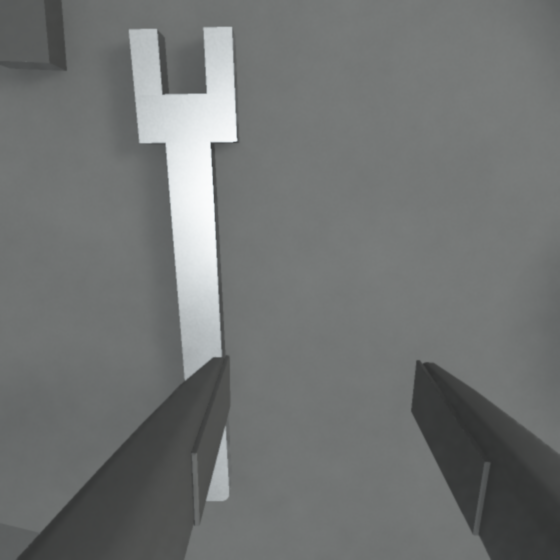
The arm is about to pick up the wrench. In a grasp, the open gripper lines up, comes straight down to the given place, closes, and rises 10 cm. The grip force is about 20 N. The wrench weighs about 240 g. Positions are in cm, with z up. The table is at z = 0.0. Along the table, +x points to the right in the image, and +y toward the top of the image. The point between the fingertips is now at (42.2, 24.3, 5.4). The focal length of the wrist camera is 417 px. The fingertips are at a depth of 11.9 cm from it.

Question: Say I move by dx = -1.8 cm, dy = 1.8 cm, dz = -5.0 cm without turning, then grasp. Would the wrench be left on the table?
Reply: Yes

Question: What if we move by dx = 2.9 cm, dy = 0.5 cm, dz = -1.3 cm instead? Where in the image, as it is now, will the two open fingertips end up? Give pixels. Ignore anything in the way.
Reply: (329, 346) and (498, 350)

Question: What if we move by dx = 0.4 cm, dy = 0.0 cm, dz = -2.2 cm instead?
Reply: (251, 349) and (406, 353)

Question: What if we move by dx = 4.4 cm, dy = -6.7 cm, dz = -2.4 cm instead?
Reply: (359, 511) and (497, 516)

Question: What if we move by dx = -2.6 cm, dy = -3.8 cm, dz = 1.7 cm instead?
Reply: (128, 538) and (320, 545)

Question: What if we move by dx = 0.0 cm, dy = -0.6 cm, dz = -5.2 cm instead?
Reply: (248, 333) and (375, 336)
